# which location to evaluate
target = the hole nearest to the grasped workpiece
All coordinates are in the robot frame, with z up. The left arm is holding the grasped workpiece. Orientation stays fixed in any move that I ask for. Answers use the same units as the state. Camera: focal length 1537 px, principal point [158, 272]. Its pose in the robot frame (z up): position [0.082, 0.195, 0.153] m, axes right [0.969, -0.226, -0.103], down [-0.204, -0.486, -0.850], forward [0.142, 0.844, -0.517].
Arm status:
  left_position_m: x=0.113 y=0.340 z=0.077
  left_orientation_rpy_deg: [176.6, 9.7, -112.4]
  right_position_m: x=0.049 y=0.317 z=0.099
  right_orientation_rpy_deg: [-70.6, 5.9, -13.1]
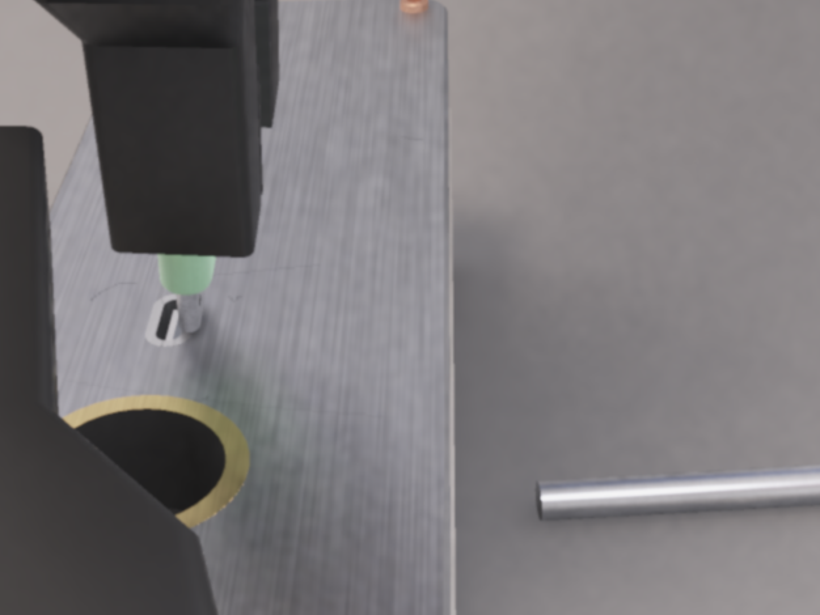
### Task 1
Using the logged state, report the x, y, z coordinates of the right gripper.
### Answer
x=0.049 y=0.317 z=0.099
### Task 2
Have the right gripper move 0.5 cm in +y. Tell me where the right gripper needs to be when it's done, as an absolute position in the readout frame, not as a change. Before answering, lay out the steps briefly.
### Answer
Now at x=0.049 y=0.317 z=0.099
Move by x=0.000 y=0.005 z=0.000
x: 0.049 + 0.000 = 0.049
y: 0.317 + 0.005 = 0.322
z: 0.099 + 0.000 = 0.099
So: x=0.049 y=0.322 z=0.099
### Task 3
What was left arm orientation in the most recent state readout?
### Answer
[176.6, 9.7, -112.4]
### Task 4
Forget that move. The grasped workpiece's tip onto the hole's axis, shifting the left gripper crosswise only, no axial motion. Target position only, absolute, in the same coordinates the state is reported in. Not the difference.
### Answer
x=0.110 y=0.340 z=0.077
